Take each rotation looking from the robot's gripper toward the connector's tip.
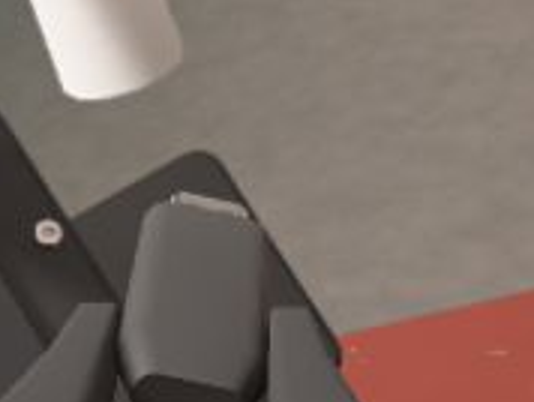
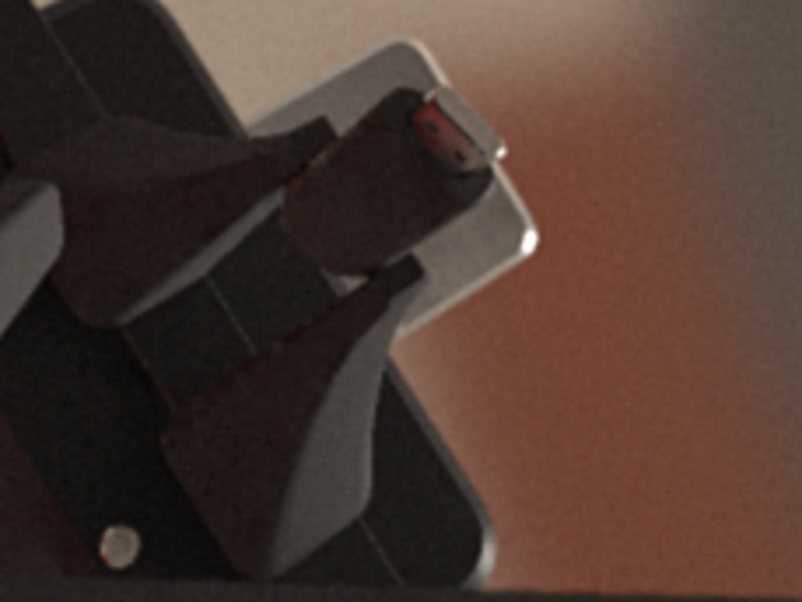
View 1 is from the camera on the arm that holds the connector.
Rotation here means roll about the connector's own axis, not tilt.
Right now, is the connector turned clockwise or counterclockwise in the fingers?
Clockwise
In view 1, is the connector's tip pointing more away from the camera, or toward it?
Away
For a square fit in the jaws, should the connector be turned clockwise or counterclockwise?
Counterclockwise
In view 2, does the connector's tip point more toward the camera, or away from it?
Toward
